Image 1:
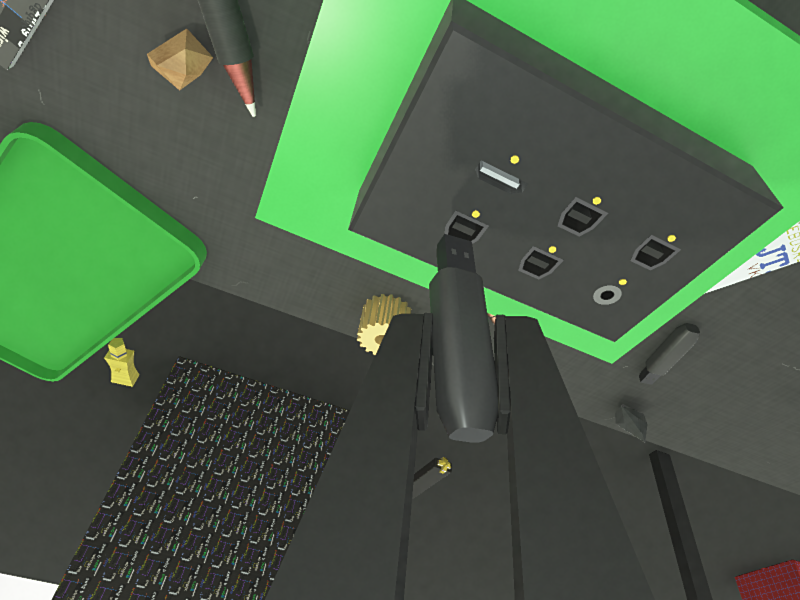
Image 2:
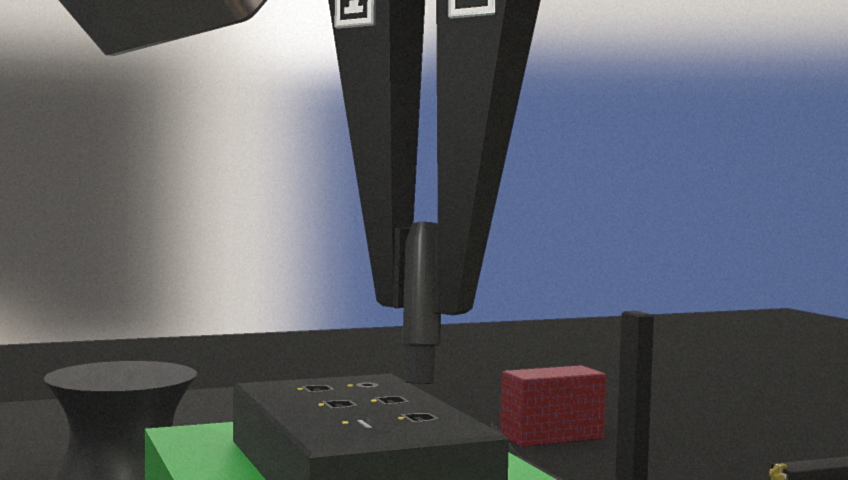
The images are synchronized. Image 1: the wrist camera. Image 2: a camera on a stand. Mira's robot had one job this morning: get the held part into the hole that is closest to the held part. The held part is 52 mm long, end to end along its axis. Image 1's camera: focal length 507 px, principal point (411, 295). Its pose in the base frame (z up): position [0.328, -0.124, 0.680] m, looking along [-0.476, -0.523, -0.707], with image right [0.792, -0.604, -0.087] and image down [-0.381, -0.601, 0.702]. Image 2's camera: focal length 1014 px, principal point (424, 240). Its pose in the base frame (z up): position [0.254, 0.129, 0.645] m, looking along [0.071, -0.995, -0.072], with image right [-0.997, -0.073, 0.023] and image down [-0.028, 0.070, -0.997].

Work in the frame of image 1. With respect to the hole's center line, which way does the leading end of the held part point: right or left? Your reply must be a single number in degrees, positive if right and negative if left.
-6
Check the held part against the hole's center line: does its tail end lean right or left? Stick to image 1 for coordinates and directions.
Right
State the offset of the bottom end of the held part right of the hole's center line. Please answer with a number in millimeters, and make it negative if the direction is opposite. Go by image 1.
-3.1
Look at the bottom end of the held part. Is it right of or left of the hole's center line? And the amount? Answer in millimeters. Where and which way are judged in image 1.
Left, 3.1 mm
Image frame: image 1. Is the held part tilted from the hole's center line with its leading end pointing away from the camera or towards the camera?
Towards
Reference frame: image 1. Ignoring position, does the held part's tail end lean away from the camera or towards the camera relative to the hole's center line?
Away
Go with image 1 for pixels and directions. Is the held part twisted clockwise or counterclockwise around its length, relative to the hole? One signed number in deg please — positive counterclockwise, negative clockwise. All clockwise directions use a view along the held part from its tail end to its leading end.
+2
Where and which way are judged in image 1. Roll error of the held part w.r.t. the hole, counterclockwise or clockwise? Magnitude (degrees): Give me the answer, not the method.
Counterclockwise, 2°
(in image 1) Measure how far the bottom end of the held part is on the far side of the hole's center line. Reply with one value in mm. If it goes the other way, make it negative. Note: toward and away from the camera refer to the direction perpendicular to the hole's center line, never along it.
-4.4
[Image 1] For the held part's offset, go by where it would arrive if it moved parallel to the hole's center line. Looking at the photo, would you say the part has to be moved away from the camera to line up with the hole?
Yes
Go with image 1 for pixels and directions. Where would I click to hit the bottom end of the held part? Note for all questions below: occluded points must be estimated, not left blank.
(451, 245)
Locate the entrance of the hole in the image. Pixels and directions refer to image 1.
(463, 230)
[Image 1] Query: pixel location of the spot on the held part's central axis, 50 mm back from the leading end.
(470, 426)
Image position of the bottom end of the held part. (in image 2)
(420, 383)
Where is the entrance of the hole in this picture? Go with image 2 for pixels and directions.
(420, 417)
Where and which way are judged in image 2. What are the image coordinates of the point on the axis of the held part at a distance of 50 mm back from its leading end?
(424, 228)
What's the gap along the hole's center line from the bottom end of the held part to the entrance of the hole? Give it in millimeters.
12.4 mm
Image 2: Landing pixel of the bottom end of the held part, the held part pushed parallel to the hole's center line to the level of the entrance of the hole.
(419, 421)
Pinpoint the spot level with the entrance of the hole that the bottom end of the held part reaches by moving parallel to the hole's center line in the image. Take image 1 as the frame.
(453, 217)
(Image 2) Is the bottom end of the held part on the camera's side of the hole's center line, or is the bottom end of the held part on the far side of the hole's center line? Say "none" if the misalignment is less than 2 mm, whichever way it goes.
Camera's side
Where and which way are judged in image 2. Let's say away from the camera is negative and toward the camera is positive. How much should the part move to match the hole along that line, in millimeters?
-5.3 mm
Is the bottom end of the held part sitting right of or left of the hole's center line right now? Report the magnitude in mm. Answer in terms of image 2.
Left, 0.4 mm
